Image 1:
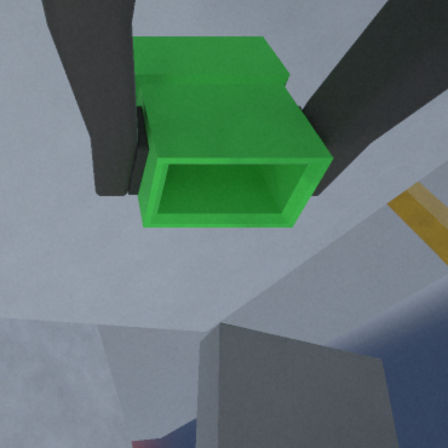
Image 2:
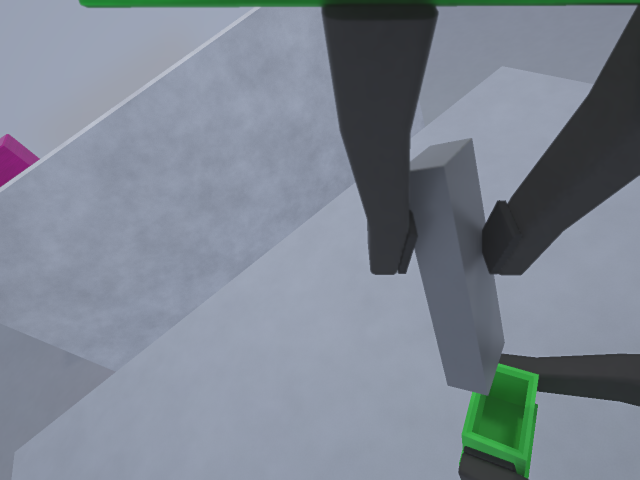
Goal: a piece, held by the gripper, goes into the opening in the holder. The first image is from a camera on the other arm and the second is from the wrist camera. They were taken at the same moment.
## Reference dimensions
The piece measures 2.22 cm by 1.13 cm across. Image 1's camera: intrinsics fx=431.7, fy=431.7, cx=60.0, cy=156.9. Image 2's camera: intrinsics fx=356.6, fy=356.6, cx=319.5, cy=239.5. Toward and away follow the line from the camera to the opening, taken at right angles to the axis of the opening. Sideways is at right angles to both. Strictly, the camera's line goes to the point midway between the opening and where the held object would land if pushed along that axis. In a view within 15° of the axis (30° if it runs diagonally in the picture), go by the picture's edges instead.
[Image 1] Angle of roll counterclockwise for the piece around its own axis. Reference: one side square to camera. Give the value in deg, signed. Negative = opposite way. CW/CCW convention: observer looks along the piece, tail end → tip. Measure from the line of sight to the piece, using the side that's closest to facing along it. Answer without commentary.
-23
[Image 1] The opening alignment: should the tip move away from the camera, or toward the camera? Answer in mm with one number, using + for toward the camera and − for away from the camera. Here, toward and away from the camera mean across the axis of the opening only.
7.3
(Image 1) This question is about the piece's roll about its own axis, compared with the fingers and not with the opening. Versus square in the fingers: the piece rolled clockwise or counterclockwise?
Clockwise
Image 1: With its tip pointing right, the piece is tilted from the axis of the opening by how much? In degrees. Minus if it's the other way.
16
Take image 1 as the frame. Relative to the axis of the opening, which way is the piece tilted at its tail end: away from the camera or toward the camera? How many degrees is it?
3° away
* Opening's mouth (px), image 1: (230, 195)
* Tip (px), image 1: (282, 349)
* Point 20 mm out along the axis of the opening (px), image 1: (268, 293)
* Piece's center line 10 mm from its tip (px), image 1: (287, 422)
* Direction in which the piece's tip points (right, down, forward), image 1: [0.23, -0.78, 0.58]
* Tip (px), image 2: (477, 363)
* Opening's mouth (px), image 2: (501, 403)
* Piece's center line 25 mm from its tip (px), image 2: (463, 296)
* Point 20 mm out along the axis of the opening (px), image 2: (503, 373)
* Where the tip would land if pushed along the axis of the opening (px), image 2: (478, 403)
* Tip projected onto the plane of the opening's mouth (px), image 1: (233, 219)
